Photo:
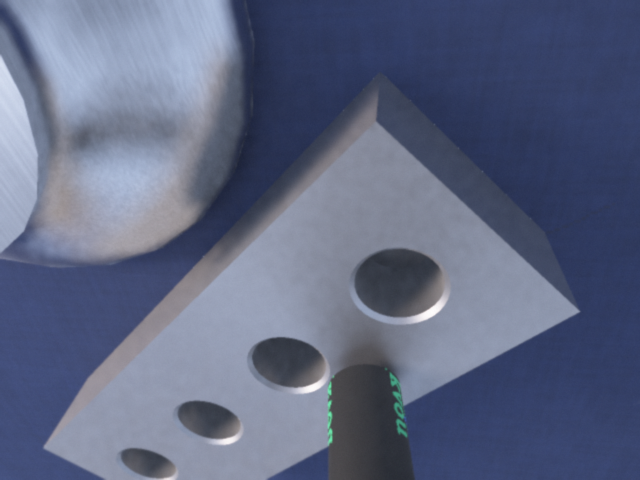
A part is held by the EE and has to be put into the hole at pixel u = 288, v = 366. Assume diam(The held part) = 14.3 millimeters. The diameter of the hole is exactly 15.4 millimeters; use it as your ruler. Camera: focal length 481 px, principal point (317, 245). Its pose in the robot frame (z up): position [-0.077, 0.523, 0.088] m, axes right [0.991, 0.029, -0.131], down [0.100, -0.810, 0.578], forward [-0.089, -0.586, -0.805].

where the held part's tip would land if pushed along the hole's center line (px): (364, 379)
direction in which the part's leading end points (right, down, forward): [0.01, -0.58, 0.82]
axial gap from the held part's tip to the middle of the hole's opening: 0.0018 m
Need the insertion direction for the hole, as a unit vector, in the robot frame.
[0.00, 0.00, -1.00]
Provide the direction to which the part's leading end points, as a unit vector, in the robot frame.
[-0.12, -0.01, -0.99]
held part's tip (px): (363, 386)
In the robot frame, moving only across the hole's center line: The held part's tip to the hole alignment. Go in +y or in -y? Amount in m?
+y, 0.0010 m
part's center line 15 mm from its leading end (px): (369, 457)
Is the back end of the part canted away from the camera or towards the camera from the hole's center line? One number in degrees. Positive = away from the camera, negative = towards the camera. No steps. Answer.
-1
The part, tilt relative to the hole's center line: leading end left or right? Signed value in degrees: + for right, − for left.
-7
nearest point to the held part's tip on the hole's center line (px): (286, 373)
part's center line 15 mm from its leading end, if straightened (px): (359, 457)
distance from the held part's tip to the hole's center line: 0.0156 m
